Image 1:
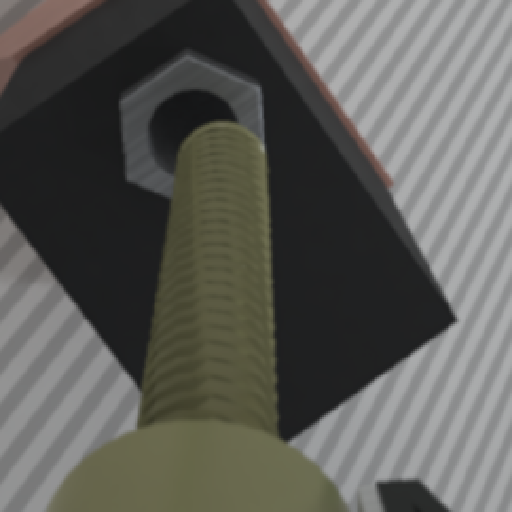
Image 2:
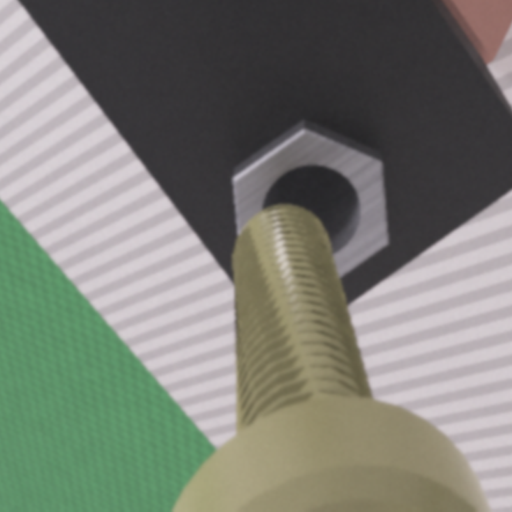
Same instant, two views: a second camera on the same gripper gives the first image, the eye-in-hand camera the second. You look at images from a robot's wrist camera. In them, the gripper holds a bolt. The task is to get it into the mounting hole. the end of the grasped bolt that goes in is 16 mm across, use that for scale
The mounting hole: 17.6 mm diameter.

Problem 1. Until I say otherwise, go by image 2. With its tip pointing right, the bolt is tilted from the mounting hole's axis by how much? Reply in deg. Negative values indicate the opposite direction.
-5

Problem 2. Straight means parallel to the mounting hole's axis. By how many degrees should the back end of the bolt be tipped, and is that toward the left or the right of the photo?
5°, toward the left.

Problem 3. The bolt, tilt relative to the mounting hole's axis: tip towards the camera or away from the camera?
away

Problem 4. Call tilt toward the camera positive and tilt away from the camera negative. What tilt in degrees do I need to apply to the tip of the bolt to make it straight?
+7°

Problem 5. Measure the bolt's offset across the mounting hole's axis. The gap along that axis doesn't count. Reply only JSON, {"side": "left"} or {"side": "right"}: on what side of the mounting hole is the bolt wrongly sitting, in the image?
{"side": "left"}

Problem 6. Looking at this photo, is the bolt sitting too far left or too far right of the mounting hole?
It's sitting too far left.

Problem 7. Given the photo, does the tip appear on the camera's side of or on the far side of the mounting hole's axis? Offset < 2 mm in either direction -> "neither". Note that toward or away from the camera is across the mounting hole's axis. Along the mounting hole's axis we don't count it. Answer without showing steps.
neither

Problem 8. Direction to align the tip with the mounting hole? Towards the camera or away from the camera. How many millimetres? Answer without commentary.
0.2 mm towards
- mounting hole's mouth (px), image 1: [193, 134]
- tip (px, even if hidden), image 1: [222, 161]
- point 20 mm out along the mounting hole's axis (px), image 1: [195, 182]
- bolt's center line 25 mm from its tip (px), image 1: [217, 253]
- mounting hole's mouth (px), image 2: [311, 212]
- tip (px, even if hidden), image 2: [281, 251]
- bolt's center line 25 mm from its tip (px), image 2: [292, 326]
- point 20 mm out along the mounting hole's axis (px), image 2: [312, 275]
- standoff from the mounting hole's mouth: 12.5 mm
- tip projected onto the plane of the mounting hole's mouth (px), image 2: [283, 214]
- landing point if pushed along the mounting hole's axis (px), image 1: [219, 133]

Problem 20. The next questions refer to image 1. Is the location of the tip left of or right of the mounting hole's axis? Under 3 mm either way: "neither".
right

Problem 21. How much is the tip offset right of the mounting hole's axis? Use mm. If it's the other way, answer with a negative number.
4.9

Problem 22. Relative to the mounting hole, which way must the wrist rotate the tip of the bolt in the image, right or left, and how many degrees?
Left, 5 degrees

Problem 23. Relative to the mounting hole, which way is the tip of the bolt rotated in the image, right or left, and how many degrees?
Right, 5 degrees
